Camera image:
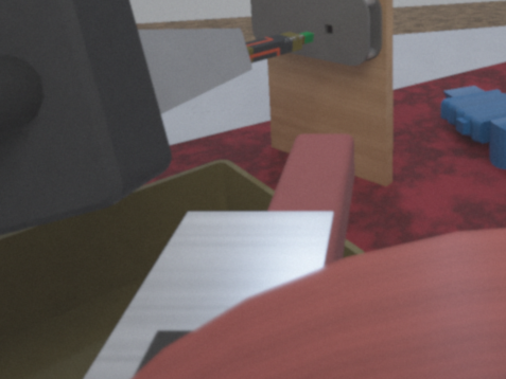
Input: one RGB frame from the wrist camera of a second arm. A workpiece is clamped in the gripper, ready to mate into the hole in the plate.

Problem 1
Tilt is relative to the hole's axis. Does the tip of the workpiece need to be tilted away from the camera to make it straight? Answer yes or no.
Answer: no

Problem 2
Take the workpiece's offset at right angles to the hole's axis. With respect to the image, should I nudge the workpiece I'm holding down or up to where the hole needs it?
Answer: up

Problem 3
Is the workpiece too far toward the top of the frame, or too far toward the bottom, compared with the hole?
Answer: Too far toward the bottom

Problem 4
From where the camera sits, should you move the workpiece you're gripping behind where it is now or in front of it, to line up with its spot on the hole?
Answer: In front

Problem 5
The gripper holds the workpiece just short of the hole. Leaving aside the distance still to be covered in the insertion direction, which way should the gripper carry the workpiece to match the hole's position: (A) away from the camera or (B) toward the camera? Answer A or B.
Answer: B

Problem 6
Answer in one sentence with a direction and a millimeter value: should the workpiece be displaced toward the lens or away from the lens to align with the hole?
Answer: It should be displaced 3.8 mm toward the lens.

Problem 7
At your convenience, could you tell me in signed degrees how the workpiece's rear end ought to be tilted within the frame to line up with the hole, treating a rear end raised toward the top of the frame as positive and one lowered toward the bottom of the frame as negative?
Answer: -2°

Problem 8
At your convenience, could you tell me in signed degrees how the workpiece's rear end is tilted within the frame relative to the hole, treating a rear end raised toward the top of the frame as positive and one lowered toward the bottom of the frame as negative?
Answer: +2°

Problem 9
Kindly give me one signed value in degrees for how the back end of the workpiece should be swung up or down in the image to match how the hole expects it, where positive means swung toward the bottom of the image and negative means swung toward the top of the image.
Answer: +2°
